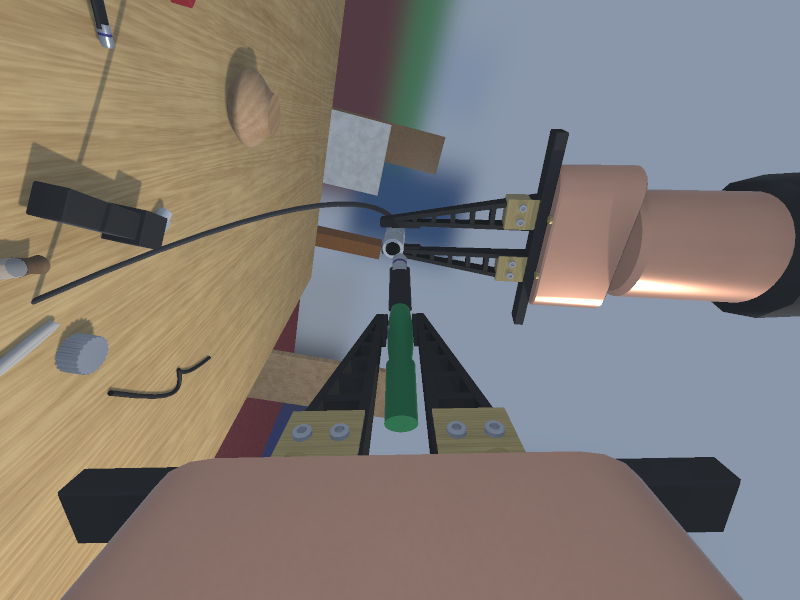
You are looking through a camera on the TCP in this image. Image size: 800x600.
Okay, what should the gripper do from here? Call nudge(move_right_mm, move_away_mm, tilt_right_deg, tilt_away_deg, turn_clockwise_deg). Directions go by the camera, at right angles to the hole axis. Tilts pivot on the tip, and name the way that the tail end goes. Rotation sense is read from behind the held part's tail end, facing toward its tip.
nudge(-4.5, -3.1, -5, -7, 0)
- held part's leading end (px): x=399, y=257
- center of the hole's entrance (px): x=392, y=249
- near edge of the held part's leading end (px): x=400, y=253
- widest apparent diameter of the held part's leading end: 10 px
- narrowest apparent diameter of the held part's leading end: 8 px
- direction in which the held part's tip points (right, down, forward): [-0.01, -0.66, 0.75]
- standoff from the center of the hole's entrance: 3 mm
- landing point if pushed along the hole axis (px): x=399, y=254
